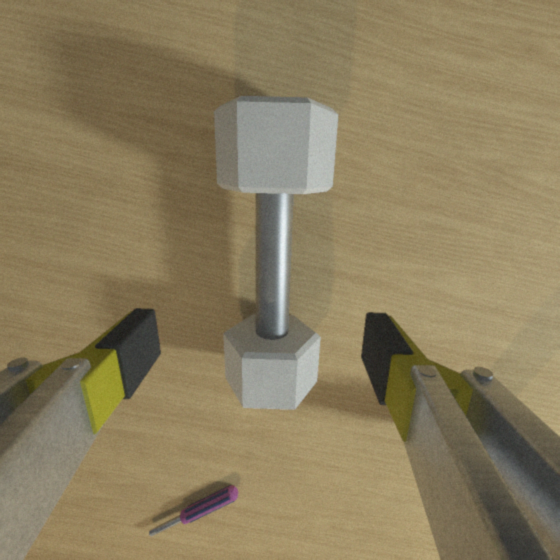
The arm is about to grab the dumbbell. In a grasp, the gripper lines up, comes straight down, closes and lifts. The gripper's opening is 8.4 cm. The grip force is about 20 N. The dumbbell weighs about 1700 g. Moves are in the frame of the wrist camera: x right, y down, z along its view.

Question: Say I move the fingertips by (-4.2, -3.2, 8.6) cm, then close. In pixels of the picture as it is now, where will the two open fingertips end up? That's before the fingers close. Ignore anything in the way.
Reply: (146, 264) and (267, 266)

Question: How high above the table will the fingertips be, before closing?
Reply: 2.9 cm

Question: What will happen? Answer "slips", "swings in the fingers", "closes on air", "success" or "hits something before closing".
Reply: hits something before closing

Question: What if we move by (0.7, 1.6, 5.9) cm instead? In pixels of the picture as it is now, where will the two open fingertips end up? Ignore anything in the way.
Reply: (208, 341) and (347, 343)

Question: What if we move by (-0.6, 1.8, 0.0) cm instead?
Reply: (143, 375) and (347, 379)

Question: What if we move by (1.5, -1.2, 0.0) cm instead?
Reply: (195, 303) and (400, 307)

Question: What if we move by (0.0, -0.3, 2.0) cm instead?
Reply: (175, 319) and (351, 322)

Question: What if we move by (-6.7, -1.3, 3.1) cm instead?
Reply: (51, 296) and (214, 299)

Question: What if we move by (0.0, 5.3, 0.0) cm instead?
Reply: (158, 460) and (362, 466)

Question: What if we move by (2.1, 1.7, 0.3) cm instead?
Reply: (209, 372) and (410, 376)

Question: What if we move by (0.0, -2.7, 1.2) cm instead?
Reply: (168, 268) and (355, 271)
